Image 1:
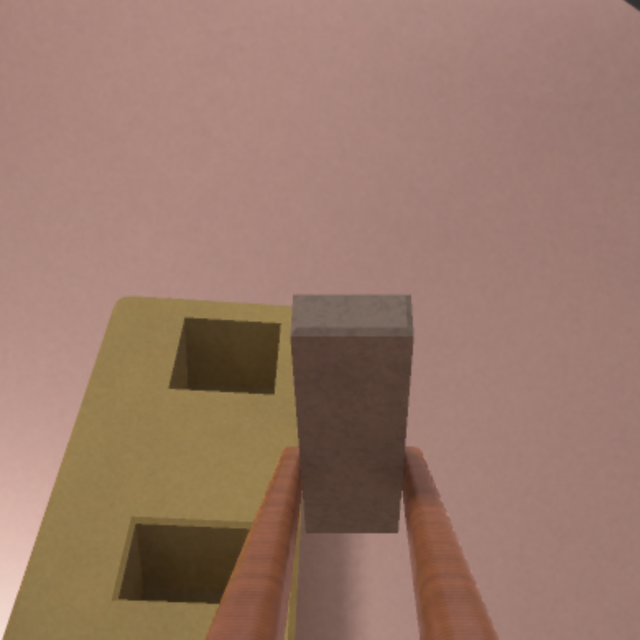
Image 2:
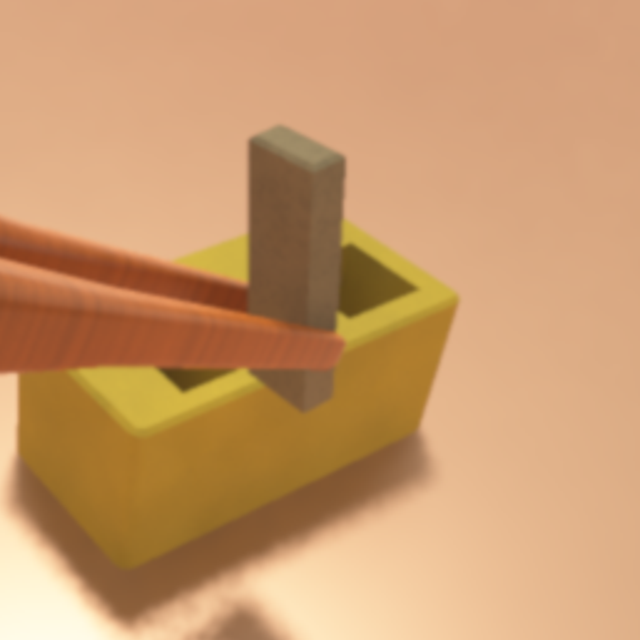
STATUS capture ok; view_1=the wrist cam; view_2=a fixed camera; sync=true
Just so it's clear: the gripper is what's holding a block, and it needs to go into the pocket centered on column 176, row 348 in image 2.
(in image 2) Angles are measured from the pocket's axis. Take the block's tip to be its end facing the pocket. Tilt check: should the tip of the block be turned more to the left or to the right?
left
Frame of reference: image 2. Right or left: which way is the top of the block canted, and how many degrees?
Left, 7.9 degrees
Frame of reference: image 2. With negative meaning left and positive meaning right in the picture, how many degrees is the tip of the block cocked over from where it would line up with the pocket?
7.9°
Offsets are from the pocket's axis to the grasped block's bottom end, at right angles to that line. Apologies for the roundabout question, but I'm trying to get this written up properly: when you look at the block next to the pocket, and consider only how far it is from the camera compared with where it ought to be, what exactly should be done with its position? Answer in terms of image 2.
Move it farther from the camera
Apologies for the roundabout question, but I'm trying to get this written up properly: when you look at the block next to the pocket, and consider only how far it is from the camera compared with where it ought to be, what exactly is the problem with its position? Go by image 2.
It's too close to the camera
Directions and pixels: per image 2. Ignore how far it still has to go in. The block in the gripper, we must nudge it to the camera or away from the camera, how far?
Away from the camera, 13.9 mm.
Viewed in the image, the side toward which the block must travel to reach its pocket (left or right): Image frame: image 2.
Left
